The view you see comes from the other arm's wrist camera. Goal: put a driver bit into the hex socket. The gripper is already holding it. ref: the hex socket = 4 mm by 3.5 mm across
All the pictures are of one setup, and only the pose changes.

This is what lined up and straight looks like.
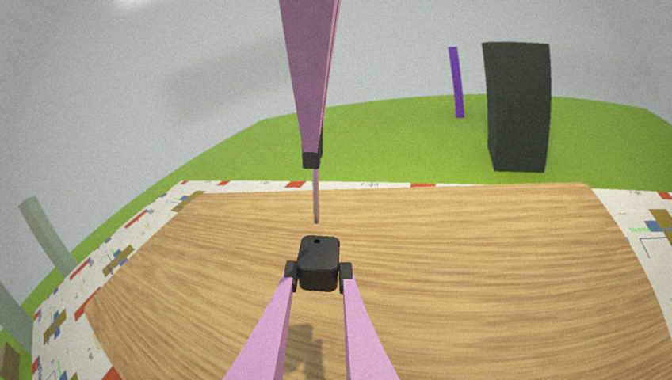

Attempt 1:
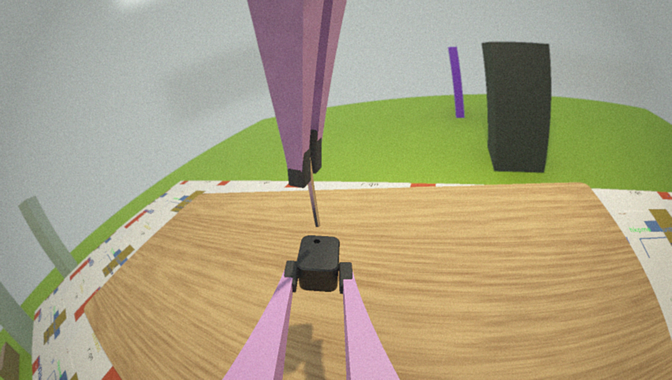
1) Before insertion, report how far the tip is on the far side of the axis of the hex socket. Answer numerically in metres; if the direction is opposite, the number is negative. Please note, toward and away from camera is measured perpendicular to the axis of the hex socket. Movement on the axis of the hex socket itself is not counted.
-0.0010
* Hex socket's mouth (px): (316, 241)
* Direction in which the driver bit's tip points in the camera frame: [0.04, 0.69, 0.72]

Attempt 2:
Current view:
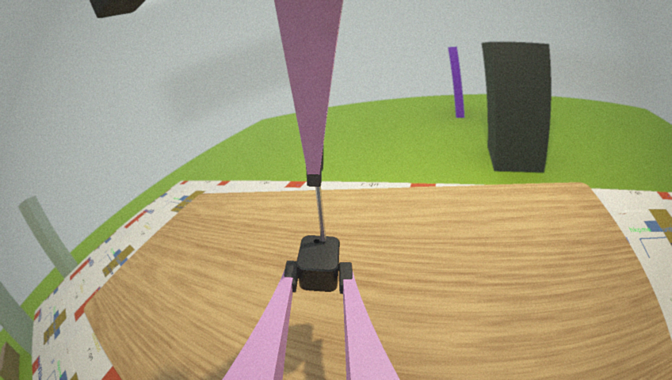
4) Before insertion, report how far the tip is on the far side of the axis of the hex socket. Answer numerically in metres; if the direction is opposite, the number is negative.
-0.0004
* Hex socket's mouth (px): (316, 241)
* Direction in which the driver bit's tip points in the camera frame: [0.09, 0.98, 0.20]

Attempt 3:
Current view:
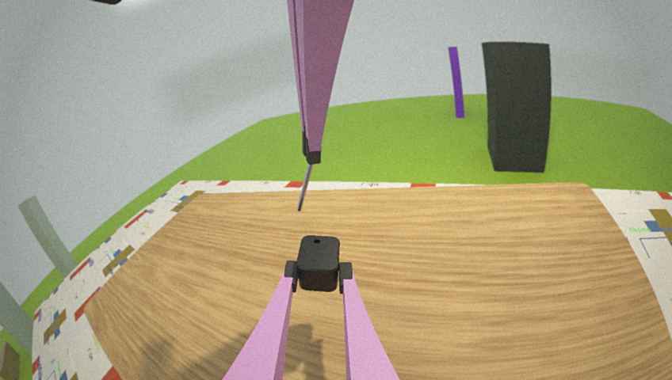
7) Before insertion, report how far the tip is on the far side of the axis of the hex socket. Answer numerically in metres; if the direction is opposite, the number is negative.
0.0258
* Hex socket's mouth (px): (316, 241)
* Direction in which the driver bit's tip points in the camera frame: [-0.28, 0.87, 0.41]
